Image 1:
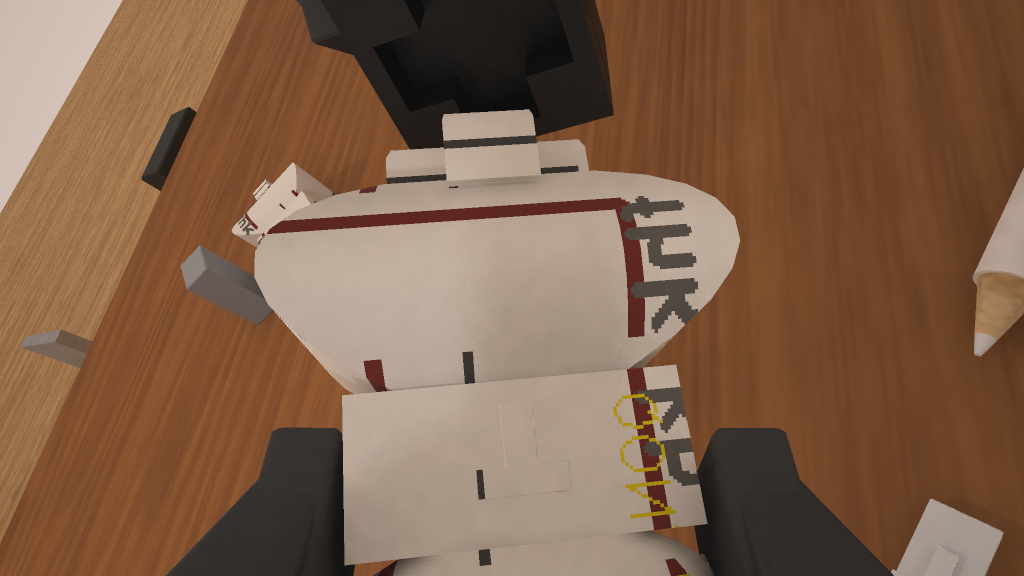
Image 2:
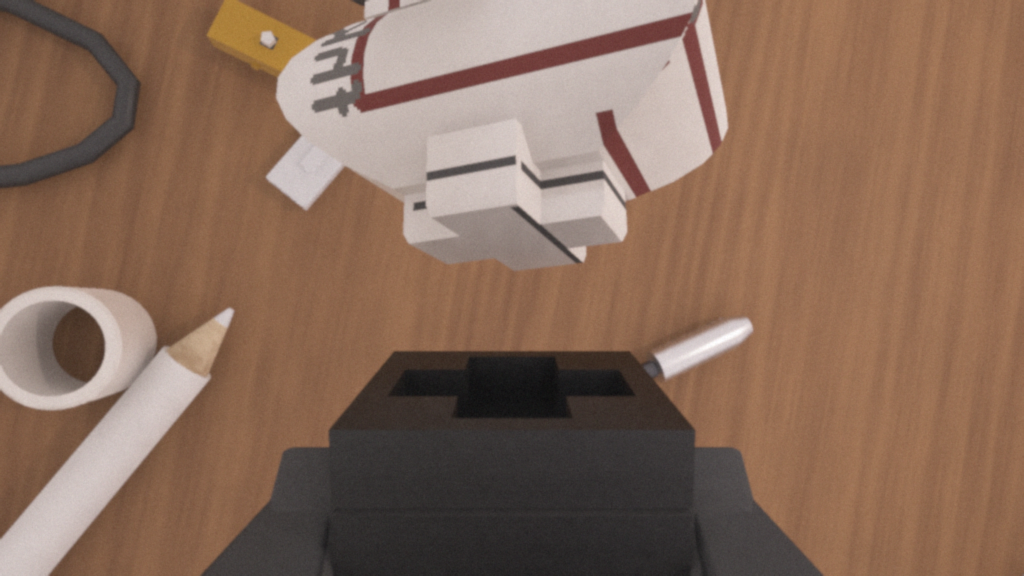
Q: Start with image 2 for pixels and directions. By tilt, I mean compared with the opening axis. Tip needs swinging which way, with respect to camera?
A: Away from the camera.
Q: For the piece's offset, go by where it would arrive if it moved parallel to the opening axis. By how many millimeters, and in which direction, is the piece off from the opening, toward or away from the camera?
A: 7.6 mm away from the camera
